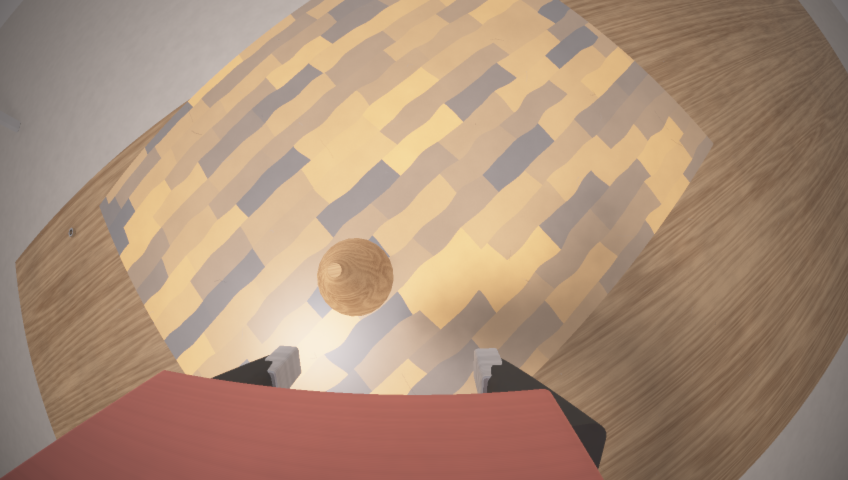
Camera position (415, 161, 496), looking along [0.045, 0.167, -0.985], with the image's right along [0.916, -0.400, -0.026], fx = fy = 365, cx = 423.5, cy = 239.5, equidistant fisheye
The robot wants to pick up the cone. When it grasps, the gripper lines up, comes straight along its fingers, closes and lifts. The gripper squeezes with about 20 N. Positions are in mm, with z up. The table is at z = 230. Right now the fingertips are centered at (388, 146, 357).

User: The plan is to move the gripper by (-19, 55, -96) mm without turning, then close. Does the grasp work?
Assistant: Yes

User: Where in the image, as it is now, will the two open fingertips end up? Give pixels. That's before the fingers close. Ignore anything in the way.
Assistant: (296, 272) and (395, 272)

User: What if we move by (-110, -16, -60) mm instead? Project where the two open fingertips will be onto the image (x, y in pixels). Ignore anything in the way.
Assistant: (204, 420) and (298, 436)
